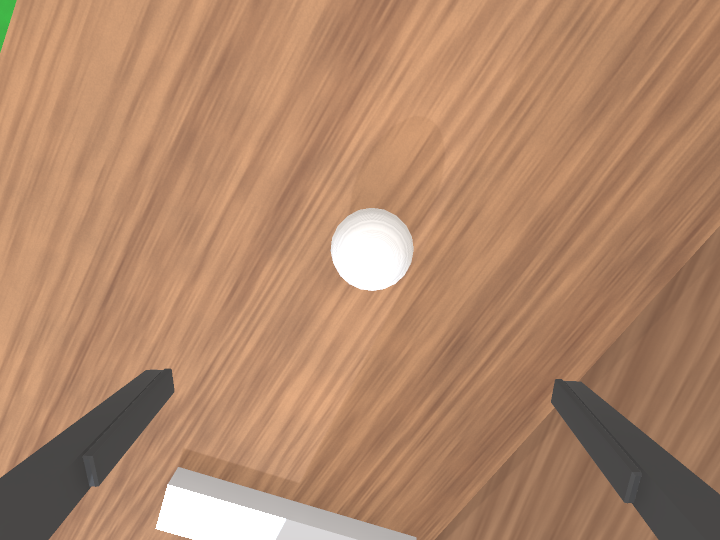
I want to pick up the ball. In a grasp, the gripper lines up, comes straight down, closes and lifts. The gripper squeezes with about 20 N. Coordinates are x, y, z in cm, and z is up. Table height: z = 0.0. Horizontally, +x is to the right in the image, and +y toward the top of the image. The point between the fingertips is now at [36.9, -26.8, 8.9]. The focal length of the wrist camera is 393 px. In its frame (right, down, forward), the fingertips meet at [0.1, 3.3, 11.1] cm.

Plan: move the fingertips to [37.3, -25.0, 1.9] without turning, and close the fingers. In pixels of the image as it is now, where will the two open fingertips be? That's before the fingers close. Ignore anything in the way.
[252, 257] and [495, 263]

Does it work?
Yes
